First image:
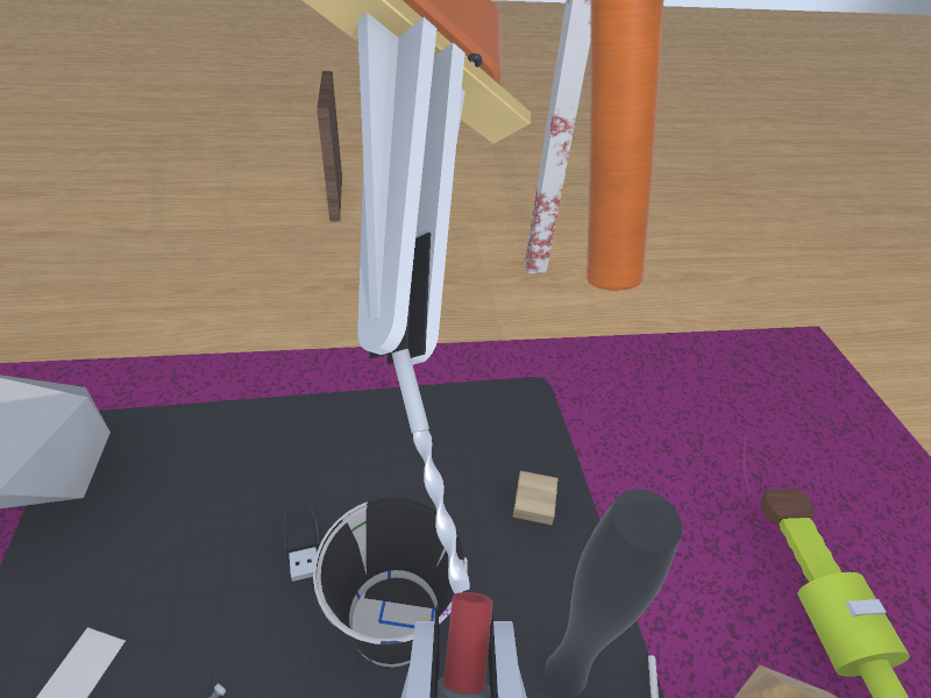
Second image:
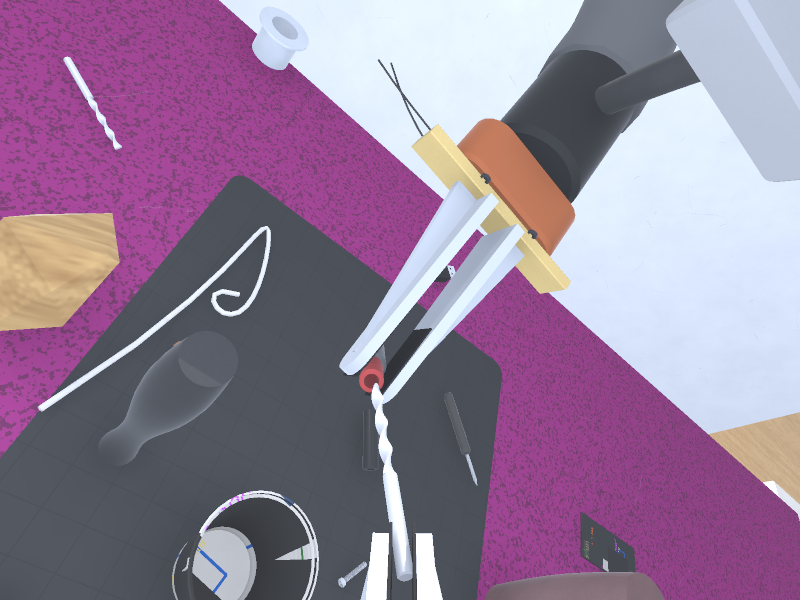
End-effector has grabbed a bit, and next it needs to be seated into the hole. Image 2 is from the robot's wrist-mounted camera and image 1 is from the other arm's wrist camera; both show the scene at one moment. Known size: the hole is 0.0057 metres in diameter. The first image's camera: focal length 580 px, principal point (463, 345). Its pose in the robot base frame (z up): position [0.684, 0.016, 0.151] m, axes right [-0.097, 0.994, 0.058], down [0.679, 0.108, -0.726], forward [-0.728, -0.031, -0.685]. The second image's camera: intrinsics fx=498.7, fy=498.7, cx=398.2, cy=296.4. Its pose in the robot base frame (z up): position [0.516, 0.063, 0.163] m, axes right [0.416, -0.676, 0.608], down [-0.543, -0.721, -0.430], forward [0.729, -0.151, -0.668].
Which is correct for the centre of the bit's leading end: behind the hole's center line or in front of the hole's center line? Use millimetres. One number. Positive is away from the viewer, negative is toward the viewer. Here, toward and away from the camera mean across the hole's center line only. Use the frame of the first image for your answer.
0.1

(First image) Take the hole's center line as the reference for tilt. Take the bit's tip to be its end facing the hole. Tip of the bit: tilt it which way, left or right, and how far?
22.4° to the left

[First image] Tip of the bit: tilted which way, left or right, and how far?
22.4° to the right

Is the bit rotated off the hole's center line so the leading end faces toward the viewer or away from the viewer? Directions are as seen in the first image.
Toward
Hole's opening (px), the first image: (472, 597)
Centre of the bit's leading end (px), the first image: (462, 591)
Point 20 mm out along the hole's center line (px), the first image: (482, 506)
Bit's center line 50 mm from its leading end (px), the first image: (408, 385)
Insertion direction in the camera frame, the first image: [-0.11, 0.98, -0.14]
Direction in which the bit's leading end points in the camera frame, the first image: [0.27, 0.90, -0.35]
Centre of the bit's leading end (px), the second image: (376, 387)
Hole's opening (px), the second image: (371, 381)
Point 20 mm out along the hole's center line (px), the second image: (371, 400)
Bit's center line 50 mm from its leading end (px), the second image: (395, 511)
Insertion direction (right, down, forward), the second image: [-0.06, -0.15, 0.99]
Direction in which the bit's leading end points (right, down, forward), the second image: [-0.15, -0.56, 0.82]
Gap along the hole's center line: 1.1 mm
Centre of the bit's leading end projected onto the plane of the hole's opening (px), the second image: (376, 386)
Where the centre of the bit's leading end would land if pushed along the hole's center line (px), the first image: (461, 596)

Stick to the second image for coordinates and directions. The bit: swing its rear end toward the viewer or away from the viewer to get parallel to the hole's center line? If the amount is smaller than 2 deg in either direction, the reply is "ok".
Toward

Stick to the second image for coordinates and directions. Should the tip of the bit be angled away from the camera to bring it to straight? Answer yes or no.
yes
